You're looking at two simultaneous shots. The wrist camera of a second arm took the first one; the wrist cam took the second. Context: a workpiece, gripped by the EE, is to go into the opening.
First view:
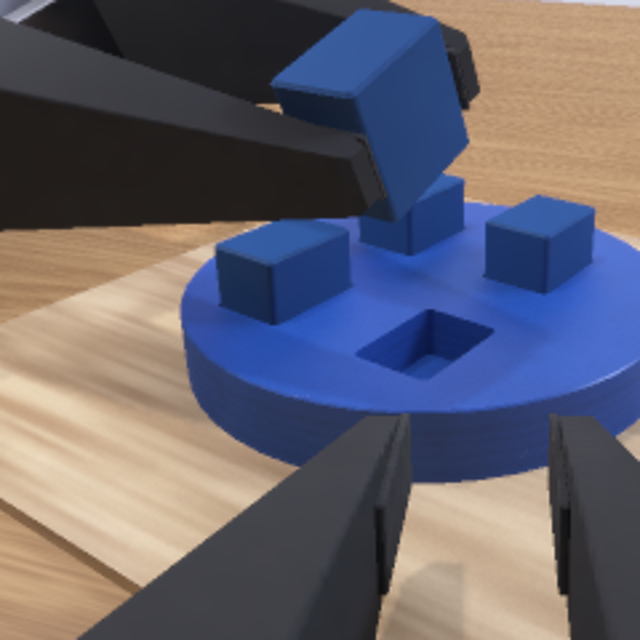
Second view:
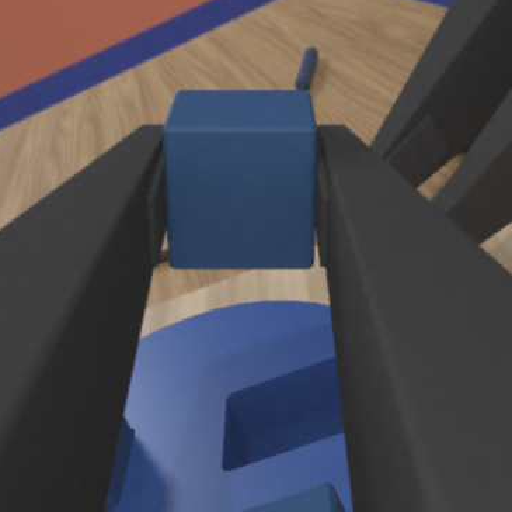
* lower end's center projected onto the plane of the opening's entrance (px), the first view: (402, 354)
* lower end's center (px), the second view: (242, 241)
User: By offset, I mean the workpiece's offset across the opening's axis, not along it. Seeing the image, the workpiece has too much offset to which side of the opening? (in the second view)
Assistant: The right
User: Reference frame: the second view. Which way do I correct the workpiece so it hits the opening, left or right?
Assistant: left
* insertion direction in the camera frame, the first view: [-0.03, 0.92, 0.40]
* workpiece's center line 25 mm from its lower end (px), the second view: (241, 115)
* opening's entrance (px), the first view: (427, 342)
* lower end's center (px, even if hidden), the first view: (397, 174)
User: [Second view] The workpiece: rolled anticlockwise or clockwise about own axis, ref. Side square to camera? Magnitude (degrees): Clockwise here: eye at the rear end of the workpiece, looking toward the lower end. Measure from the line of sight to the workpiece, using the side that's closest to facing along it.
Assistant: clockwise, 2 degrees
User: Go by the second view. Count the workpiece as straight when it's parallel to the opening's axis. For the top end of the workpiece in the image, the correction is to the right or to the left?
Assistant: left
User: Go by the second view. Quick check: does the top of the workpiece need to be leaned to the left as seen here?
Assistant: Yes.
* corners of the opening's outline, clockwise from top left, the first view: (351, 354), (428, 307), (498, 330), (425, 382)
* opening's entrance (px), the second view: (284, 410)
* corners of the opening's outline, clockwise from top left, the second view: (226, 394), (341, 354), (352, 429), (220, 474)
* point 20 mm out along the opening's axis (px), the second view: (245, 330)
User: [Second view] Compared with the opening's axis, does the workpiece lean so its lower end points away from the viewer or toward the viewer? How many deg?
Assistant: away, 7 degrees
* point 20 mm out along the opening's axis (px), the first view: (426, 254)
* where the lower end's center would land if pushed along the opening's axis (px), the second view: (318, 402)
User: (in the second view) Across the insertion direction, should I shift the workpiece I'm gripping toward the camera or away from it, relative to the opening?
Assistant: I should shift it away from the camera.
